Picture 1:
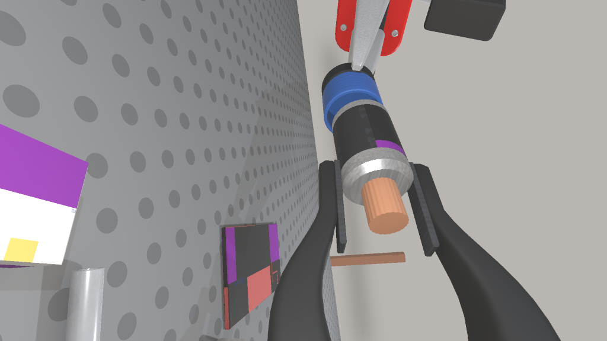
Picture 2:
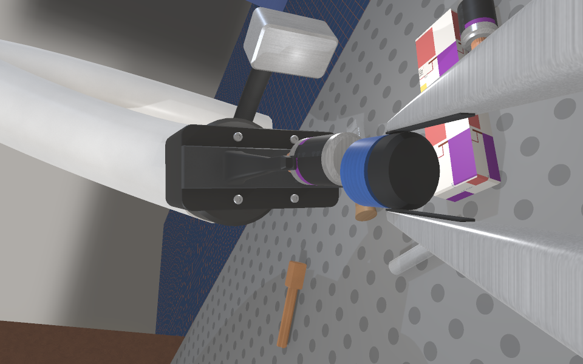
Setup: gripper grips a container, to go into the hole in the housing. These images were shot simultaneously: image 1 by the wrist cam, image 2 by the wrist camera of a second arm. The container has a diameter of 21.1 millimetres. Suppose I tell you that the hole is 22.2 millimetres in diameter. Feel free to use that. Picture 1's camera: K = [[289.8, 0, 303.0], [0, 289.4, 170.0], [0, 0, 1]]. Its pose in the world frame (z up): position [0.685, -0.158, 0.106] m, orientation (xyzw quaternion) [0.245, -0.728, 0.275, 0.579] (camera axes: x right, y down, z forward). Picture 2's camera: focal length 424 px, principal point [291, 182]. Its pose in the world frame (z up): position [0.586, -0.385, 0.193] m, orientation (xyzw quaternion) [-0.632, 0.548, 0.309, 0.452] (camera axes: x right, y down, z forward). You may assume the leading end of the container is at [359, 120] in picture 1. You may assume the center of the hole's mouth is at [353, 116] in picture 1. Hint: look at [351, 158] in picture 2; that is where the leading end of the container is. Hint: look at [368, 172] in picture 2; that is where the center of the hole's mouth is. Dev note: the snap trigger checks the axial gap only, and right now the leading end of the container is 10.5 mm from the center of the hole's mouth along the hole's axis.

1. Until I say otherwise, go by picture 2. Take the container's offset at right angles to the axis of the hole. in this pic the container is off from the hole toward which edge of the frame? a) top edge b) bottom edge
a
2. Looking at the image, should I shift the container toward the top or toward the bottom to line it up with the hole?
Shift it toward the bottom of the image.
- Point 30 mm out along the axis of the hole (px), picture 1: [364, 168]
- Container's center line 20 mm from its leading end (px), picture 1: [369, 157]
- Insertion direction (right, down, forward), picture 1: [0.00, -0.72, 0.69]
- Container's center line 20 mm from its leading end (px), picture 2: [323, 160]
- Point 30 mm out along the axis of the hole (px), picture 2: [325, 173]
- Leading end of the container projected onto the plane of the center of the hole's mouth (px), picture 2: [368, 157]
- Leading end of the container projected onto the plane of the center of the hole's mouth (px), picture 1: [355, 105]
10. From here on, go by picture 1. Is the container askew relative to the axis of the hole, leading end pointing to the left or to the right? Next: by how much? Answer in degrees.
Left, 2°
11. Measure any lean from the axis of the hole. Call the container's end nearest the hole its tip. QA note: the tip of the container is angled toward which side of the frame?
Left
